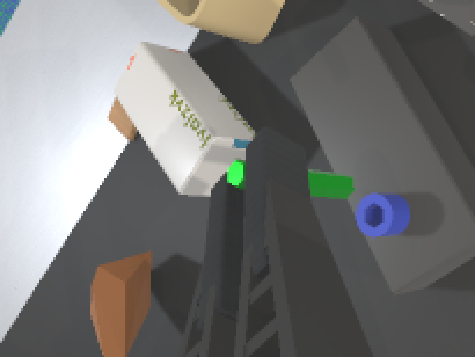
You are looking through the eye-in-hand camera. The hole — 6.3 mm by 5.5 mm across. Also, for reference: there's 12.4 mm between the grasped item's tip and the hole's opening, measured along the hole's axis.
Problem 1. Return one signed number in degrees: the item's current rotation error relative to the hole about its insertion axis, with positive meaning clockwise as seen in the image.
-11
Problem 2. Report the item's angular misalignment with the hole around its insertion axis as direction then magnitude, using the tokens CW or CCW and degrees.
CCW 11
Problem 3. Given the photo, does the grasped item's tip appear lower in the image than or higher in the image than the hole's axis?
Higher
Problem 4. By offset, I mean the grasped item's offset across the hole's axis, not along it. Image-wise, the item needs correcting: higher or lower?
Lower
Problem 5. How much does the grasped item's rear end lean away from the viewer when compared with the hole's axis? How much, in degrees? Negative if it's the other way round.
4
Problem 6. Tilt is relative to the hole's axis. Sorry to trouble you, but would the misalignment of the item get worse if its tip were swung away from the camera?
No
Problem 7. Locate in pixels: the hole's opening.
x=373, y=215
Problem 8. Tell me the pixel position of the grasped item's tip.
x=345, y=186
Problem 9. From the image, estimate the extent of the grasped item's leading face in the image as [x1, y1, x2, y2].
[336, 174, 355, 198]
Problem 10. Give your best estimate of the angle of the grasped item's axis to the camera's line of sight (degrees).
41°
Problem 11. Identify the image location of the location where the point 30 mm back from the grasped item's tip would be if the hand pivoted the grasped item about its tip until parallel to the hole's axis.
x=253, y=181
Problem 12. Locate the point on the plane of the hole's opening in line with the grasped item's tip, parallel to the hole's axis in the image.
x=376, y=187
